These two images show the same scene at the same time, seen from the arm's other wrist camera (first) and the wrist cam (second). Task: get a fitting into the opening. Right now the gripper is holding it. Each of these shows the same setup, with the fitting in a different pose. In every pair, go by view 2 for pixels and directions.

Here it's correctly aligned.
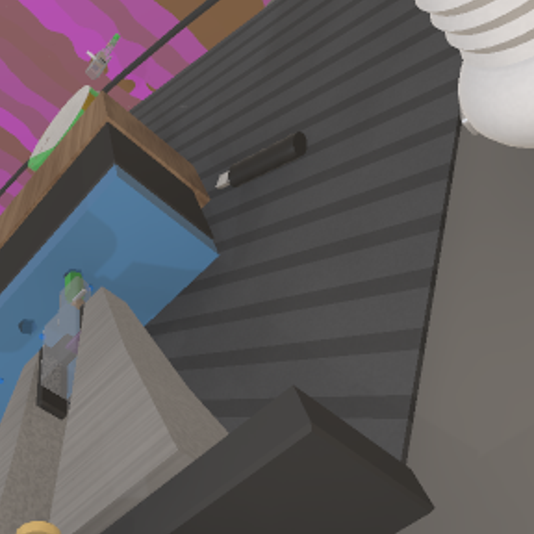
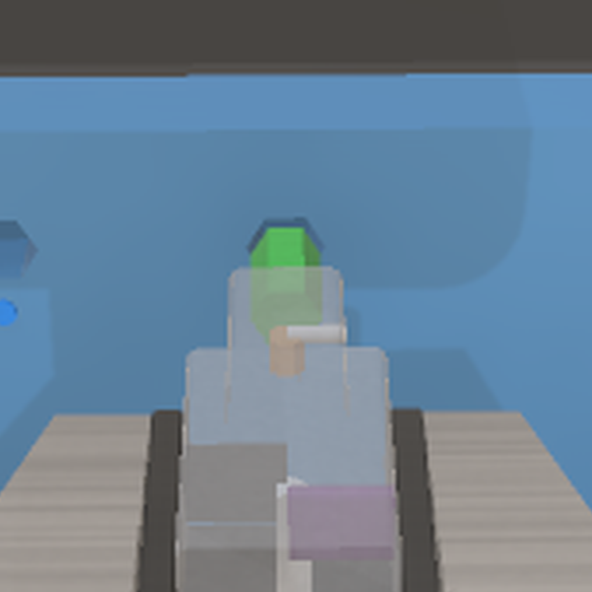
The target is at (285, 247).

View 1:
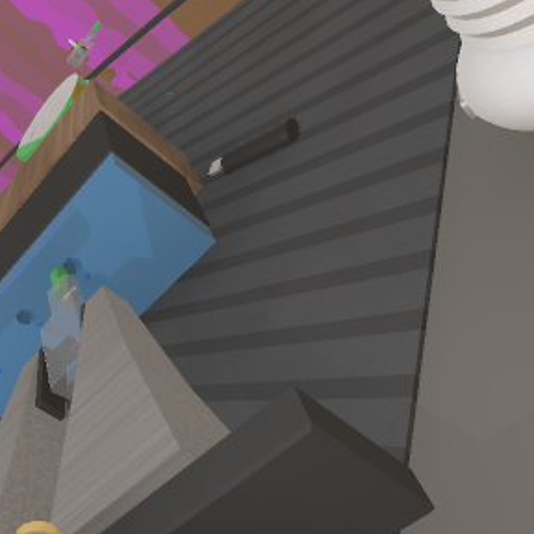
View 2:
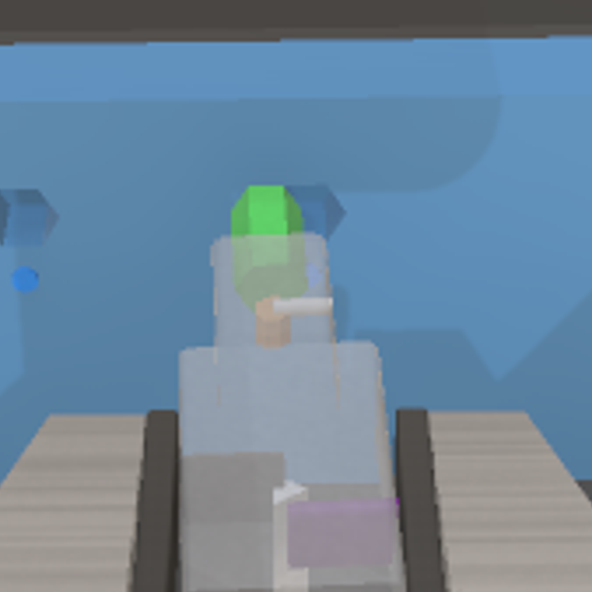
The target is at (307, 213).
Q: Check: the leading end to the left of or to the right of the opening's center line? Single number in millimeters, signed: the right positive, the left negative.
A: -2.9

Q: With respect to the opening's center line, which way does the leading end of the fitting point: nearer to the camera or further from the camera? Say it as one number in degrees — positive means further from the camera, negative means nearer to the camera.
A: -7.0

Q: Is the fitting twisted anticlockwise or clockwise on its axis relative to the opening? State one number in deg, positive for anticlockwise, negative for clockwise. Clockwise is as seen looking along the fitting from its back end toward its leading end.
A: 0.0
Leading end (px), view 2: (265, 208)

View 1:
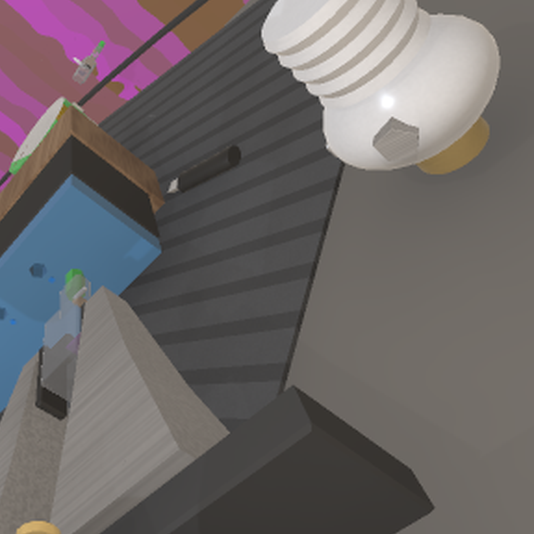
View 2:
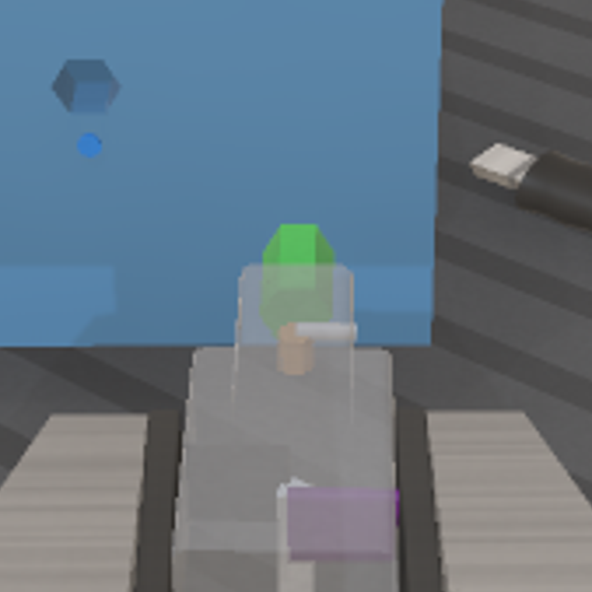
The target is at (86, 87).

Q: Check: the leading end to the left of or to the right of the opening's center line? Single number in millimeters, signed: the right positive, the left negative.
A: 17.2

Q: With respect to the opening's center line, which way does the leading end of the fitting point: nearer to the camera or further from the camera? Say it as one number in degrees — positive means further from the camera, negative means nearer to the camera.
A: -0.8

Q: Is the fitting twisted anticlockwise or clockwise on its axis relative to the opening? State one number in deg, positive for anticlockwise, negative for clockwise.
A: 0.0
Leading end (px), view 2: (298, 248)

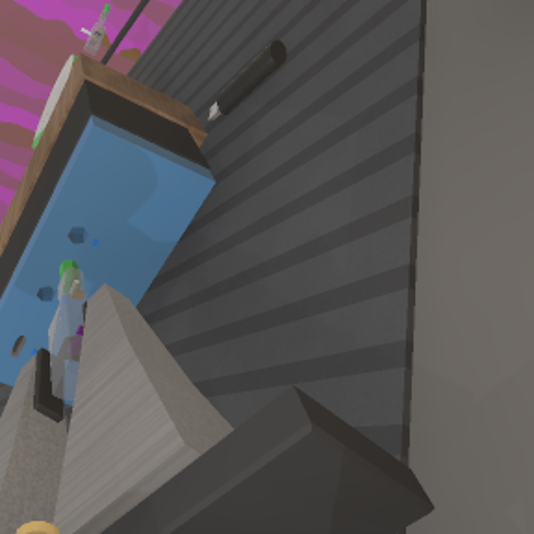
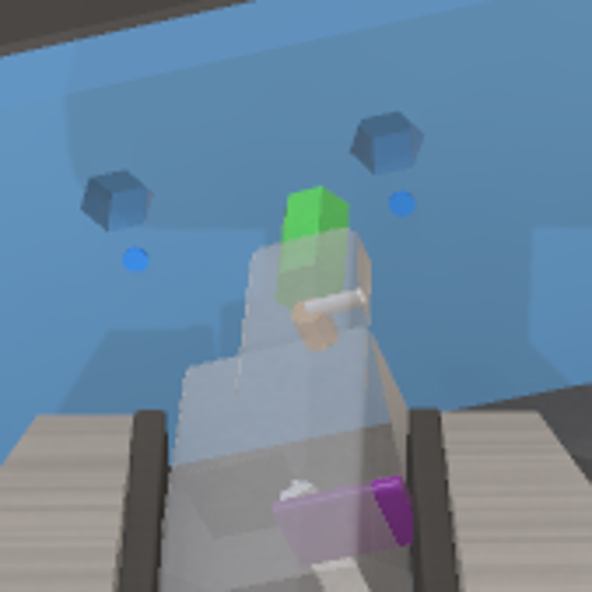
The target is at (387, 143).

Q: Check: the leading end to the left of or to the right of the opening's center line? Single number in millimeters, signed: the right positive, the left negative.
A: -5.5

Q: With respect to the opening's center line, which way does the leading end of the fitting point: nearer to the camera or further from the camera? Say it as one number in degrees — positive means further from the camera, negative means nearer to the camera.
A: -6.9

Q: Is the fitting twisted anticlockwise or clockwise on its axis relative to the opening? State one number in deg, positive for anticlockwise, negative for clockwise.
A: 7.1
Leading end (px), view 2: (316, 211)
